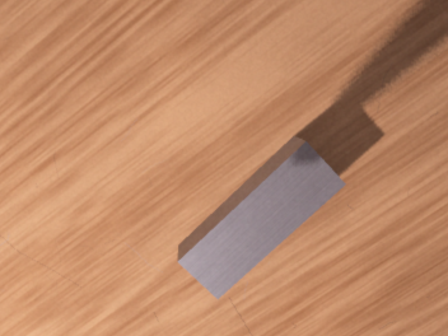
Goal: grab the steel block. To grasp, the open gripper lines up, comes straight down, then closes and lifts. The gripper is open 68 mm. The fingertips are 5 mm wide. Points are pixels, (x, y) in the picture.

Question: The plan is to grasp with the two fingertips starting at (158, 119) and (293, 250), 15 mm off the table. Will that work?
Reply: Yes.
